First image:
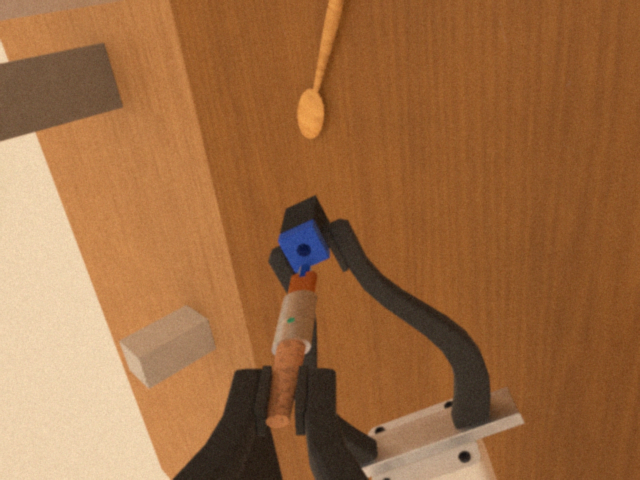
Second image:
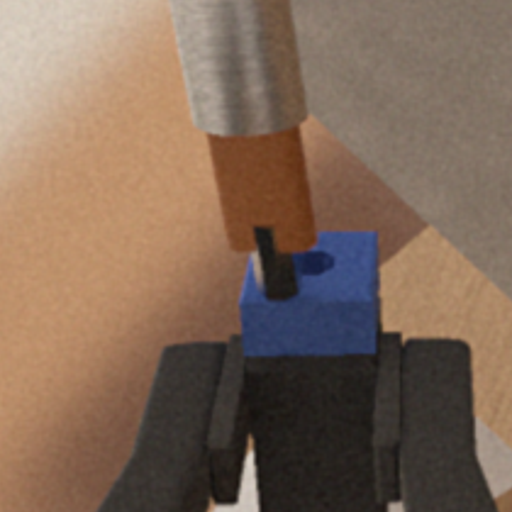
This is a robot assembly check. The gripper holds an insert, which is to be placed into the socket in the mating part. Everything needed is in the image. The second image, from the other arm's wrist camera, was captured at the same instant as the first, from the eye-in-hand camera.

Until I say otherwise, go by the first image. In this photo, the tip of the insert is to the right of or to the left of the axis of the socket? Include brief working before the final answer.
Tip at (305, 268), socket at (303, 250)
Gap along the axis ≈ 0.9 mm
Pushed straight in, it lands at (305, 267)
Its miss has a component of 4.0 px to the right
Scale that way ≈ 2.94 px/mm
Offset = 4.0 / 2.94 = 1.4 mm
So: right
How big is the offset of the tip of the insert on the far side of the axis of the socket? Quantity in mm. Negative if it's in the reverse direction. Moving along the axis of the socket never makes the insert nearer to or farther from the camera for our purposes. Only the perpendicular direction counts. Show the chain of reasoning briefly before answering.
The first image: tip at (305, 268), socket at (303, 250)
The second image: tip at (281, 289), socket at (311, 263)
Let g be the gap along the axis, d the offset away from the first image's camera, and s the offset to the right in the first image
s ≈ 1.4 mm
In the first image it looks 6.3 mm out along the axis: 0.41 g + 0.91 d - 0.01 s = 6.3
In the second image it looks -2.3 mm out along the axis: 0.86 g - 0.4 d - 0.33 s = -2.3
Solving: g = 0.9 mm, d = 6.5 mm
So: 6.5
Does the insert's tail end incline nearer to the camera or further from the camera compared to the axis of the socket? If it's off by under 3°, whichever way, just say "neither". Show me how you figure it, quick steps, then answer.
Tip at (305, 268)
50 mm back along its center line: (287, 365)
If it were straight, that would be at (296, 353)
The difference has a component of 13.1 px further from the camera
At about 3.23 px/mm, that's 13.1 / 3.23 = 4.1 mm
Its tail end leans asin(4.1 / 50) = 5° that way, so its tip points nearer to the camera
So: further
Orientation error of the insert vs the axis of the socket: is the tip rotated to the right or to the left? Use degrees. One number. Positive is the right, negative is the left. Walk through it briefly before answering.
Tip at (305, 268)
50 mm back along its center line: (287, 365)
If it were straight, that would be at (296, 353)
The difference has a component of 7.1 px to the left
At about 3.86 px/mm, that's 7.1 / 3.86 = 1.8 mm
Its tail end leans asin(1.8 / 50) = 2° that way, so its tip points to the right
So: 2
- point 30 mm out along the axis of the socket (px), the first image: (298, 292)
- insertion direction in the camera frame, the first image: [0.02, -0.39, 0.92]
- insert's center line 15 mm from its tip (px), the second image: (257, 155)
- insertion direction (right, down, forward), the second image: [0.04, 0.93, 0.36]
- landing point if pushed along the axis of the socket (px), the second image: (281, 296)
